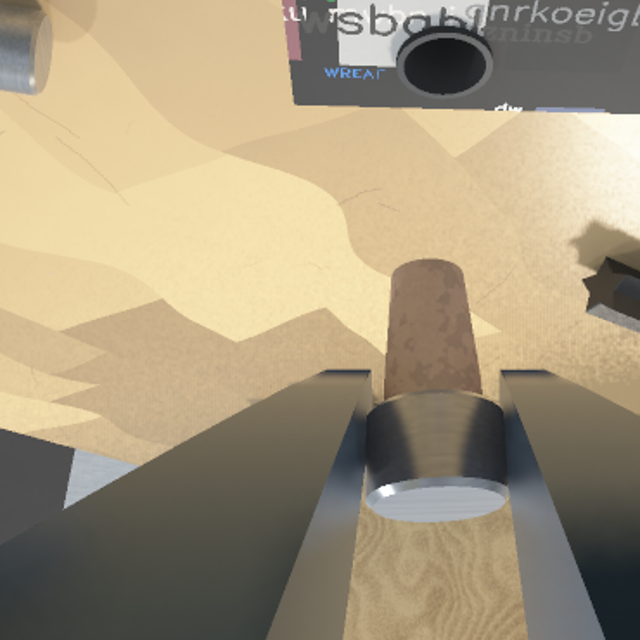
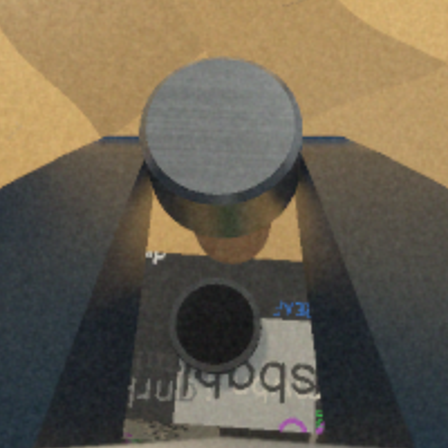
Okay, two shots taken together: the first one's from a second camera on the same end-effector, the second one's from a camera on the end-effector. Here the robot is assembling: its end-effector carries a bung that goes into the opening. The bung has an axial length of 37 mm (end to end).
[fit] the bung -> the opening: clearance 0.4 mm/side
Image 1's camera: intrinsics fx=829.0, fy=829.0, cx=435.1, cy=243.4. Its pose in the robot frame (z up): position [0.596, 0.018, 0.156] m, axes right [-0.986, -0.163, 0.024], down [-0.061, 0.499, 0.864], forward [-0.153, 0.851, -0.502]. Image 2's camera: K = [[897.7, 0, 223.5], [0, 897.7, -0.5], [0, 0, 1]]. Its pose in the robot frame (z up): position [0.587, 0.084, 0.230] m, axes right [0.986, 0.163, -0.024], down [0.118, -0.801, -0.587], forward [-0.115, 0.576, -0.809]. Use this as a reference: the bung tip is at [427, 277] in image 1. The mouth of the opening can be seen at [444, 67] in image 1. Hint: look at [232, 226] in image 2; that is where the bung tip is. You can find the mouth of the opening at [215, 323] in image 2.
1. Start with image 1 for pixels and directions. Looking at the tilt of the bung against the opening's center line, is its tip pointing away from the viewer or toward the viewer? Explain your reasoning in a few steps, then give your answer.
If it were straight, the bung would be seen about 62° from end-on
It's seen about 60° from end-on
Its rear end leans 62 - 60 = 2° toward the viewer, so its tip points away from the viewer
Final answer: away
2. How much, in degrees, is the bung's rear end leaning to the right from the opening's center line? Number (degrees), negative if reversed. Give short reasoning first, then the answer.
Tip at [427, 277]
30 mm back along its center line: [436, 454]
If it were straight, that would be at [431, 456]
The difference has a component of 5.2 px to the right
At about 6.78 px/mm, that's 5.2 / 6.78 = 0.8 mm
Its rear end leans asin(0.8 / 30) = 2° that way, so its tip points to the left
Final answer: 2
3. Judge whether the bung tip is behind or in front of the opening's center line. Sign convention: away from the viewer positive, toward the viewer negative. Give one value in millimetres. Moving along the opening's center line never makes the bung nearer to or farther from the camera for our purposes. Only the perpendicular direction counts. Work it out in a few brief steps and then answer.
Image 1: tip at [427, 277], opening at [444, 67]
Image 2: tip at [232, 226], opening at [215, 323]
Let g be the gap along the axis, d the offset away from image 1's camera, and s the offset to the right in image 1
s ≈ -4.2 mm
In image 1 it looks 33.9 mm out along the axis: 0.74 g + 0.67 d + 0.01 s = 33.9
In image 2 it looks 14.2 mm out along the axis: 0.28 g + 0.96 d + 0.09 s = 14.2
Solving: g = 43.6 mm, d = 2.5 mm
Final answer: 2.5
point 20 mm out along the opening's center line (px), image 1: [448, 152]
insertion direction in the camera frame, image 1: [-0.02, -0.86, 0.50]
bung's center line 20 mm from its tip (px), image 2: [226, 177]
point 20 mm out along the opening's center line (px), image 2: [211, 290]
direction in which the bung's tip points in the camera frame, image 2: [0.05, 0.56, 0.83]
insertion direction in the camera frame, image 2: [0.02, 0.59, 0.81]
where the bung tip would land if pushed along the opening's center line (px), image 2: [236, 310]
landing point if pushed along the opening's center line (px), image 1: [423, 76]
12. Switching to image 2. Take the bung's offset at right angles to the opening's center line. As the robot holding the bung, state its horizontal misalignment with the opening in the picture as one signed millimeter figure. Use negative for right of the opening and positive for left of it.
-4.4 mm
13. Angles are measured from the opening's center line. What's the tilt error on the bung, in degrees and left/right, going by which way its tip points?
2° right
